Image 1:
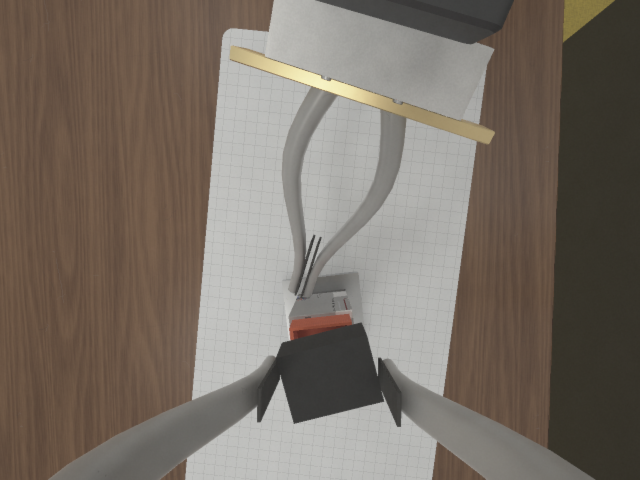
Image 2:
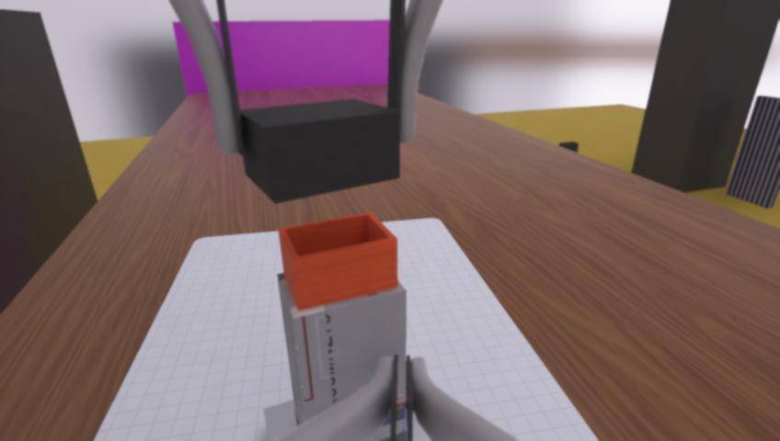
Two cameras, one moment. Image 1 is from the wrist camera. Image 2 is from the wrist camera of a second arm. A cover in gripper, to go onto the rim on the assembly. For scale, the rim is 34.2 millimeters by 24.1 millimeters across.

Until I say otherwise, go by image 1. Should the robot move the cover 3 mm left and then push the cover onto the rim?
Not yet. Turn the cover 8° clockwise, as seen from its rear end. Then make that move, and slide it straight on.
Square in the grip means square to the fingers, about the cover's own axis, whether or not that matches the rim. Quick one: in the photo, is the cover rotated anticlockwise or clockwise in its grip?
It's rotated anticlockwise in its grip.
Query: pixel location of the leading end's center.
(329, 361)
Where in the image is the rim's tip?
(322, 347)
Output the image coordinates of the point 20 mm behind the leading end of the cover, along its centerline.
(330, 379)
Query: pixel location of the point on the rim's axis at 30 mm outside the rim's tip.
(322, 369)
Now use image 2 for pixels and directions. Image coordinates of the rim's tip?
(336, 233)
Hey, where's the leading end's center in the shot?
(321, 177)
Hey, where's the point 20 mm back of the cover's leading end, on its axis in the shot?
(316, 112)
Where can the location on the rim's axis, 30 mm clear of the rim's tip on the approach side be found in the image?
(330, 144)
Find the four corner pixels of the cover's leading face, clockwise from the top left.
(245, 175), (356, 156), (400, 178), (274, 204)
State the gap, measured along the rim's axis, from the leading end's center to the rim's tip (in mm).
20 mm
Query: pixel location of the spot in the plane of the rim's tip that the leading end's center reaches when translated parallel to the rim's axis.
(326, 234)
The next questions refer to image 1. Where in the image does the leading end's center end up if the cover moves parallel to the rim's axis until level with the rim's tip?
(328, 347)
